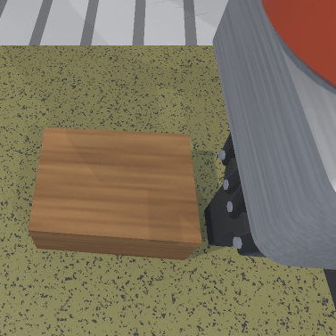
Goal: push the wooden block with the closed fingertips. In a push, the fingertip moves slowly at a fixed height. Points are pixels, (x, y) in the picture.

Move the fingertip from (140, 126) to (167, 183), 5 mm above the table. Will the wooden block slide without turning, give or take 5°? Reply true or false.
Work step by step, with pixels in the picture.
In the picture, it goes mostly down.
The center of mass is at (112, 191). Projected to the push's height, it's at (111, 199).
The push's line passes right of the center of mass.
Pushing down, right of the center of mass, turns it clockwise.
Answer: false
